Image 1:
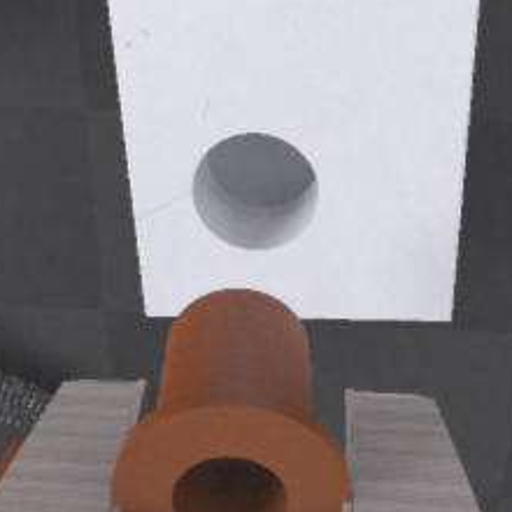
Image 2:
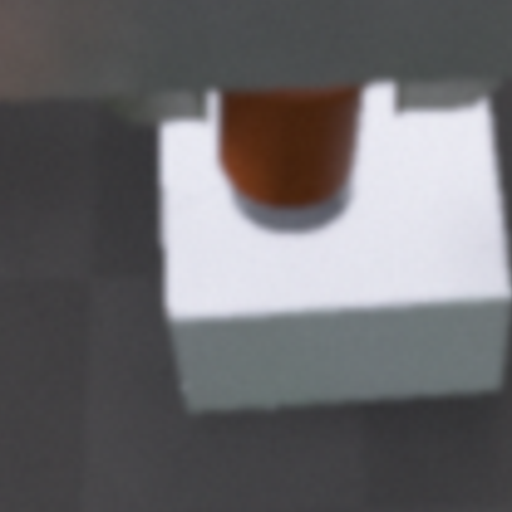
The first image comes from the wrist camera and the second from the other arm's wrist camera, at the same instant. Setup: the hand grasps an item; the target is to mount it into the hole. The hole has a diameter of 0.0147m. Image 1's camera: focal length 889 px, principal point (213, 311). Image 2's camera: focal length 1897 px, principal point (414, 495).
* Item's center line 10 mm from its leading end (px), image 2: (290, 92)
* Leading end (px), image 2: (286, 151)
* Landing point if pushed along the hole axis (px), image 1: (254, 262)
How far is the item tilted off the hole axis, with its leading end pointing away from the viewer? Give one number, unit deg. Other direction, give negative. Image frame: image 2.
0
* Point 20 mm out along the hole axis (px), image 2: (284, 73)
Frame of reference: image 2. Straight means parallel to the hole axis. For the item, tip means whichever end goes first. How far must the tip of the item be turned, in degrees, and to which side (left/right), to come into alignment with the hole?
5 degrees, right
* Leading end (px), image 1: (237, 349)
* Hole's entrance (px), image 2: (292, 180)
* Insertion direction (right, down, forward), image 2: [-0.02, 0.41, 0.91]
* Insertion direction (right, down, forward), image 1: [0.13, -0.52, 0.84]
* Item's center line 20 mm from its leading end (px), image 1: (231, 482)
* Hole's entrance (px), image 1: (254, 193)
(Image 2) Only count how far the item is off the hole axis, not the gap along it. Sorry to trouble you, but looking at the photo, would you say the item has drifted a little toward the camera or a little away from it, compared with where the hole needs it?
toward
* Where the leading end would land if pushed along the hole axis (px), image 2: (294, 247)
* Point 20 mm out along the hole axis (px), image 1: (235, 279)
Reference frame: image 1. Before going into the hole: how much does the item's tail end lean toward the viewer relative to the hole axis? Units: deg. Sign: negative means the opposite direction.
1
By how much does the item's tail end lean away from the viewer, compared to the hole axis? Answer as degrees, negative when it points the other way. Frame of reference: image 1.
-1
